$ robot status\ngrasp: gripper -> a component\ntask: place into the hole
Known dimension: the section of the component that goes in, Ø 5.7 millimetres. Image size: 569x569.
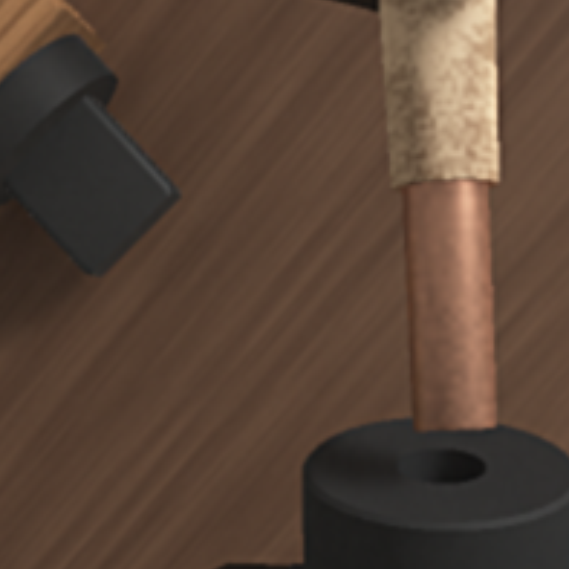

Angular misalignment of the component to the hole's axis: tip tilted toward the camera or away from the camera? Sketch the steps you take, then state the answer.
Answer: If it were straight, the component would be seen about 69° from end-on
It's seen about 89° from end-on
Its tail end leans 89 - 69 = 20° away from the camera, so its tip points toward the camera
Answer: Toward

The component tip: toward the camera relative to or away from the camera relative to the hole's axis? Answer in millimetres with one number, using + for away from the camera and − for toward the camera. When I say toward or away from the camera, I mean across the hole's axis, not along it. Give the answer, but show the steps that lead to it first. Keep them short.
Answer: Tip at (454, 429), hole at (441, 465)
Gap along the axis ≈ 4.3 mm
Pushed straight in, it lands at (452, 486)
Its miss has a component of 20.7 px toward the camera
Scale that way ≈ 5.61 px/mm
Offset = 20.7 / 5.61 = 3.7 mm
Answer: -3.7

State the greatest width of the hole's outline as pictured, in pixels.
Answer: 91 px

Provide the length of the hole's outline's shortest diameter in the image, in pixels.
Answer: 35 px

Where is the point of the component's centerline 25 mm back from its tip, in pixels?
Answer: (438, 45)

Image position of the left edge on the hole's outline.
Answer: (396, 464)

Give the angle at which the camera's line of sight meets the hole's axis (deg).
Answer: 67°

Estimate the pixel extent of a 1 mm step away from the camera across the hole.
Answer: 5.4

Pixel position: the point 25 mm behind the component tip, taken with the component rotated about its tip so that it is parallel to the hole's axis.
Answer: (472, 39)

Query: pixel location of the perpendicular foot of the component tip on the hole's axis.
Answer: (443, 409)
